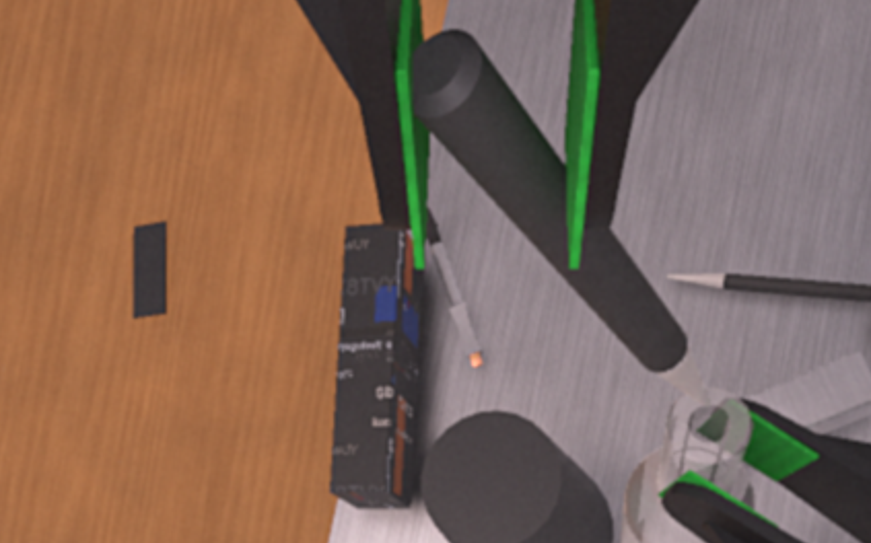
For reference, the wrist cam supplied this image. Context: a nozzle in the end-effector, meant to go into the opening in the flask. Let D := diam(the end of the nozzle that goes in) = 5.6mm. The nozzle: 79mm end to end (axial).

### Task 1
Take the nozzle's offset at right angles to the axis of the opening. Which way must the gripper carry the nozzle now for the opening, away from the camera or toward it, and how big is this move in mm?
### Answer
Away from the camera, 1.9 mm.

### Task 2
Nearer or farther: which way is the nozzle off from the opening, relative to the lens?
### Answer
Nearer

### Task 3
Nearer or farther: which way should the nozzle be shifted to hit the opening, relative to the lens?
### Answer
Farther

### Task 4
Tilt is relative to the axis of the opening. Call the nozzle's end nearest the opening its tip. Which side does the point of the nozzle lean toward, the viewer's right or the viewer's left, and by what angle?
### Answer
The viewer's right, 17°

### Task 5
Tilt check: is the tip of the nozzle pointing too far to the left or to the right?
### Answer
right

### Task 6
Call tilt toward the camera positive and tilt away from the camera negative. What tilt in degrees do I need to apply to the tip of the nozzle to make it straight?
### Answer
+14°

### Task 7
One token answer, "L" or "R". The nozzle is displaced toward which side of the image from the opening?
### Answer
L

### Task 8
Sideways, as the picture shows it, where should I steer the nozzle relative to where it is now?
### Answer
Further right
